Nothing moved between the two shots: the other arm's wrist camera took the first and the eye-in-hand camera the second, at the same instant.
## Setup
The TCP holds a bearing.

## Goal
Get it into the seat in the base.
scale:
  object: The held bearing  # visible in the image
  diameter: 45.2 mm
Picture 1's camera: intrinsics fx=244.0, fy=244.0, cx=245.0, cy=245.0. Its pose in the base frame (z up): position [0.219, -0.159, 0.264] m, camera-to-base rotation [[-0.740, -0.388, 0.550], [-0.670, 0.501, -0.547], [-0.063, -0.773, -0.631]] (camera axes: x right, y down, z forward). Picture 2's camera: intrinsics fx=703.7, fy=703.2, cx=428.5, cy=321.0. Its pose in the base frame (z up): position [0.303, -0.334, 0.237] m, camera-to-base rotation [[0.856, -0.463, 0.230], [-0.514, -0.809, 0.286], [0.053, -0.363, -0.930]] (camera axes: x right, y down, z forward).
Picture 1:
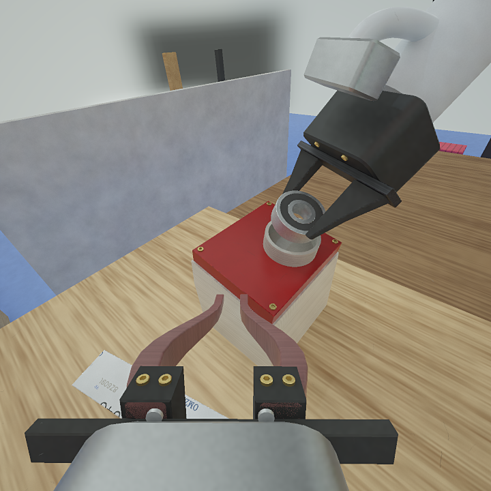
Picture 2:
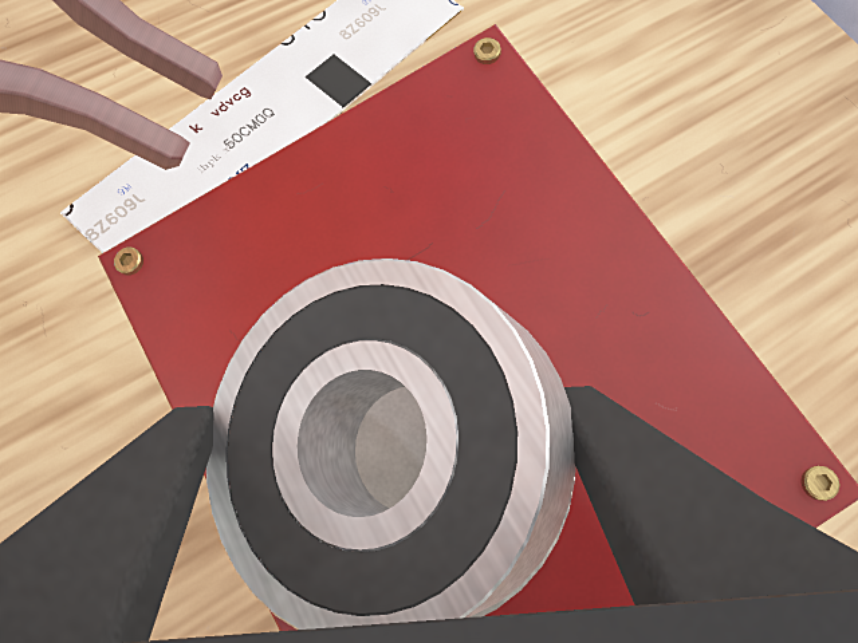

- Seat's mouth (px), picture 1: (292, 234)
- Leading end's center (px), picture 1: (295, 221)
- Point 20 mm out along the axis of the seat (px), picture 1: (297, 217)
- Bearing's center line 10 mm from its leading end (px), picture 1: (299, 214)
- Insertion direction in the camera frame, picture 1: [-0.07, 0.69, 0.72]
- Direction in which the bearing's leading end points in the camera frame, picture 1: [-0.19, 0.47, 0.86]
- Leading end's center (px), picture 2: (410, 448)
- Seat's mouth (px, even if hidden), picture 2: (406, 455)
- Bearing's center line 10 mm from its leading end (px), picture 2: (378, 444)
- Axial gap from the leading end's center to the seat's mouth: 13.6 mm
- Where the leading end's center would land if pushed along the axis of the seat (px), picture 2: (421, 457)
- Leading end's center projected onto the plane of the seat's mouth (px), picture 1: (292, 232)
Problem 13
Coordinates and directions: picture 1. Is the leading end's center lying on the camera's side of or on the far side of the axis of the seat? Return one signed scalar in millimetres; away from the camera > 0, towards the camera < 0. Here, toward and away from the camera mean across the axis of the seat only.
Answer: 2.2
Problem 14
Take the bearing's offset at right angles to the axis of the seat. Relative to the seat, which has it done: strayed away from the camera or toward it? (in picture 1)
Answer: away
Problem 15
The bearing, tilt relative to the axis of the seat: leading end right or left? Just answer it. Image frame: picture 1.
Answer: Left
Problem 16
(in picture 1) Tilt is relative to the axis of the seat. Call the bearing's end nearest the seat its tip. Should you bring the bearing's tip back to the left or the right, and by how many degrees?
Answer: The right, 12°
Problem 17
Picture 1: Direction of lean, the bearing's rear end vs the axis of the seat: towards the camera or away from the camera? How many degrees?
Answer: 12° towards
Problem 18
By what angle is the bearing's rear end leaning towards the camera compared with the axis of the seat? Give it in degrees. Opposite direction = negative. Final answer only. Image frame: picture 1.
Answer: 12
